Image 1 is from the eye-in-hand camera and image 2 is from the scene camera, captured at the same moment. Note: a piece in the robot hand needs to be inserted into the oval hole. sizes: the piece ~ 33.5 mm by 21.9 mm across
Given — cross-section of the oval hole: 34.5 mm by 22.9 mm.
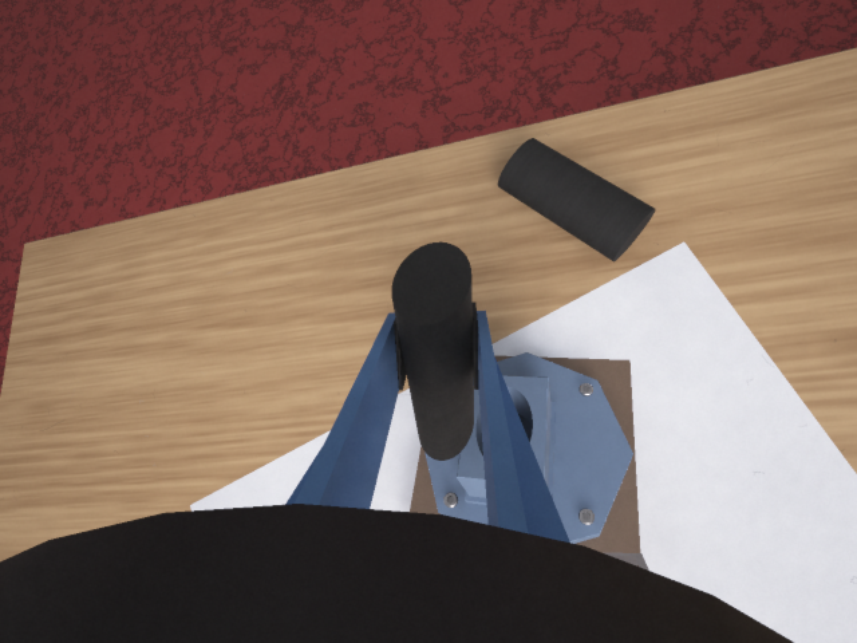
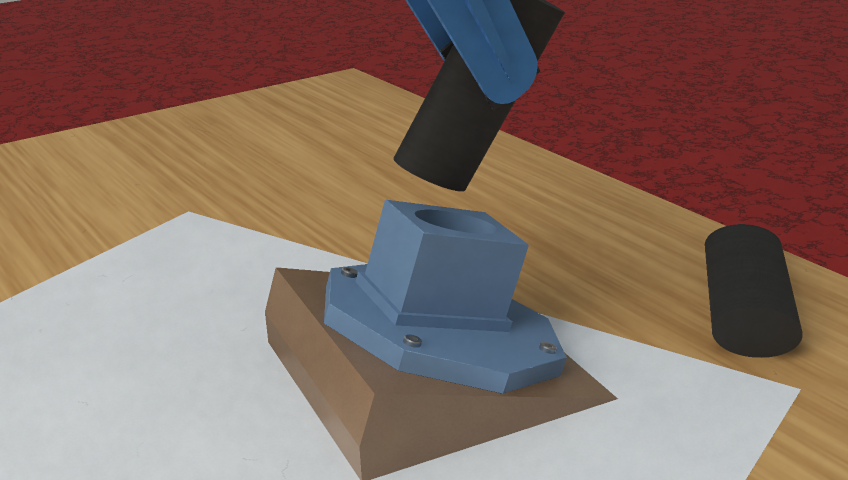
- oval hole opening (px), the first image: (504, 425)
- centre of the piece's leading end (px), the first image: (446, 421)
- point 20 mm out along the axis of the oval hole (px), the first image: (498, 406)
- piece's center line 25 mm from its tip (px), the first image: (442, 385)
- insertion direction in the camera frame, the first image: [0.24, 0.53, 0.81]
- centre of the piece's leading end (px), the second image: (430, 174)
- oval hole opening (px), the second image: (456, 221)
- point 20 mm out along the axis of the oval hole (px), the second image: (471, 171)
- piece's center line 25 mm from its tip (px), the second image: (460, 117)
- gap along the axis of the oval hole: 10.9 mm
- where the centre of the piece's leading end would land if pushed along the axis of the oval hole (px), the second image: (422, 200)
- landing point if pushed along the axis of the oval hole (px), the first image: (451, 431)

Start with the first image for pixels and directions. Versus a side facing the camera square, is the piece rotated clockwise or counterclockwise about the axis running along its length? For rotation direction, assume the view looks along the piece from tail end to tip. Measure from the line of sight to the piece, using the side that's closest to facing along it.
clockwise

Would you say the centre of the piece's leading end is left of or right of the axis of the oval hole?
left

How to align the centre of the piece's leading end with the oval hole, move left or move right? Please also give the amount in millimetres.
20.6 mm right

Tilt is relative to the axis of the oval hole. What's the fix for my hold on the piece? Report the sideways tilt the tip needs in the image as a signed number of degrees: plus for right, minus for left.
11°

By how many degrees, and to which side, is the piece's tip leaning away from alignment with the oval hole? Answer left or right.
11 degrees, left

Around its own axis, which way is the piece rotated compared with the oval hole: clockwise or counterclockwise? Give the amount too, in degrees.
1° counterclockwise

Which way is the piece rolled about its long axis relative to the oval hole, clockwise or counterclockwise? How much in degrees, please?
1° counterclockwise

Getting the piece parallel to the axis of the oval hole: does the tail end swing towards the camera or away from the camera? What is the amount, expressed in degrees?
5° towards

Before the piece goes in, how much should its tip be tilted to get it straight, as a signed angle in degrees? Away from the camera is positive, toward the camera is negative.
+5°

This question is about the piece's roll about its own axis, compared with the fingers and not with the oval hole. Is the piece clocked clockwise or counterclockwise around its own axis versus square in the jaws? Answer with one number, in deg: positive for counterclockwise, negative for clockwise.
-9
